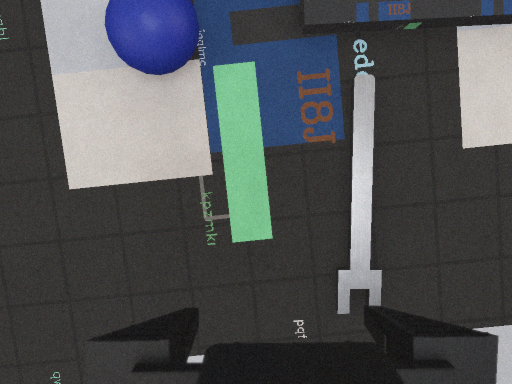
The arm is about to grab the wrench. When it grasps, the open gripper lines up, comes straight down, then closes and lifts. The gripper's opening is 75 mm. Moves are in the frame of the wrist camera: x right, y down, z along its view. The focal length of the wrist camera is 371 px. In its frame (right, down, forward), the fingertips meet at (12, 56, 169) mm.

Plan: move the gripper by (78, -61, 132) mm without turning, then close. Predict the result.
It's held firmly, and lifts cleanly.

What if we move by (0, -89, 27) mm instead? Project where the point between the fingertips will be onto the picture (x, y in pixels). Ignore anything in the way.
(277, 129)
